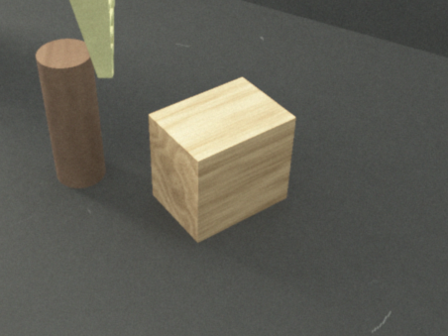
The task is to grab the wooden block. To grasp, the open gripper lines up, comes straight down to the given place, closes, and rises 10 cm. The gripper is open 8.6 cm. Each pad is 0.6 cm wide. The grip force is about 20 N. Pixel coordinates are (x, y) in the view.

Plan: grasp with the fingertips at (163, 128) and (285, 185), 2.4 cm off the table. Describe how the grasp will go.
It's held firmly, and lifts cleanly.
